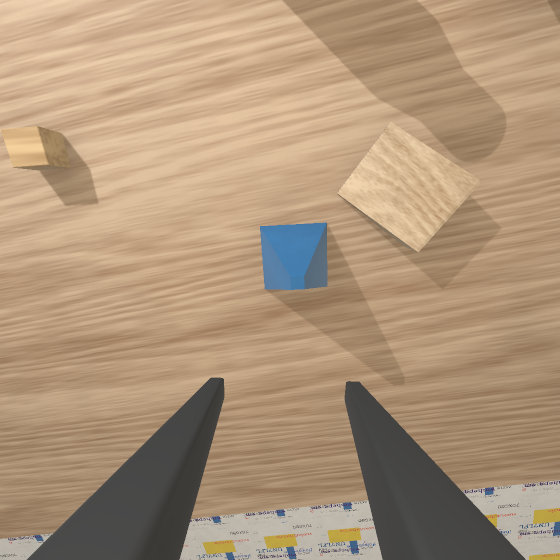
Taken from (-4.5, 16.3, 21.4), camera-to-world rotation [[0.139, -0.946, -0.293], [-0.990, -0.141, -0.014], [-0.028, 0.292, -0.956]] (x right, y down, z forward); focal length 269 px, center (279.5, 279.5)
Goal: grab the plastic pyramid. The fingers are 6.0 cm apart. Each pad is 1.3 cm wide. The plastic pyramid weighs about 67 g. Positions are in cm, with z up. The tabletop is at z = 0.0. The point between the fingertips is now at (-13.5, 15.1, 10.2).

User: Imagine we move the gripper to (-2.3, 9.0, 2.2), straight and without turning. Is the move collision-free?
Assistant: No.
